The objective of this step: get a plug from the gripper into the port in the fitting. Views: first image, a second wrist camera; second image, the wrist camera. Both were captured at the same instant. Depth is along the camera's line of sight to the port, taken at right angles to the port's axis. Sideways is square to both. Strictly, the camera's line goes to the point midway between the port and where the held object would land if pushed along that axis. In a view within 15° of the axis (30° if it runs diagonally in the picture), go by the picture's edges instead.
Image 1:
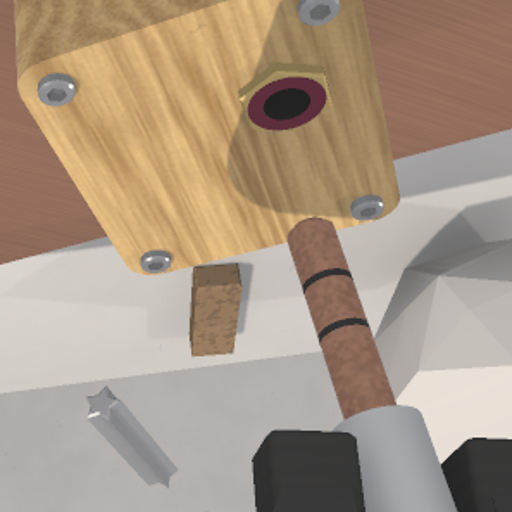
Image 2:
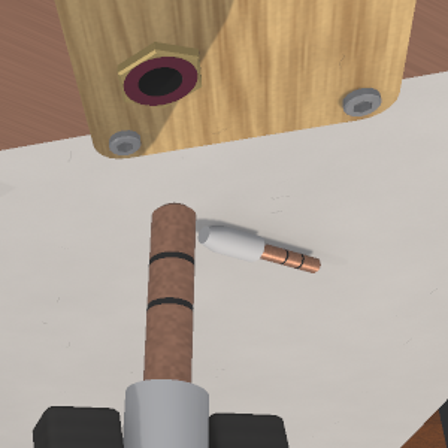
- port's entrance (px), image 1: (286, 104)
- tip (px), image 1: (308, 227)
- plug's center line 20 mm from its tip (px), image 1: (351, 355)
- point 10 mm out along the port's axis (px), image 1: (297, 158)
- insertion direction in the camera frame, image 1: [-0.04, -0.87, 0.50]
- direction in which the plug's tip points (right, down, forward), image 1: [-0.13, -0.84, 0.53]
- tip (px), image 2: (173, 210)
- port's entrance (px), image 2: (160, 81)
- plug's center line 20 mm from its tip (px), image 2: (169, 329)
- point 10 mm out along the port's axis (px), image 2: (164, 131)
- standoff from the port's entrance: 23.4 mm
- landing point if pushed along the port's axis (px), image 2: (163, 91)
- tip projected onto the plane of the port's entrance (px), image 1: (281, 94)

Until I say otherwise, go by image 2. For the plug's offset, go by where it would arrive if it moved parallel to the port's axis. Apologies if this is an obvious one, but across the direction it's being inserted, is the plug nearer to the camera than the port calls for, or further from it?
further

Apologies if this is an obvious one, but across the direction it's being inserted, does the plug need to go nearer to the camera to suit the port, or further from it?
nearer

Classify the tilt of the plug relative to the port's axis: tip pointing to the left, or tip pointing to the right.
right

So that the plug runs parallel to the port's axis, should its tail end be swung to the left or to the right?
right
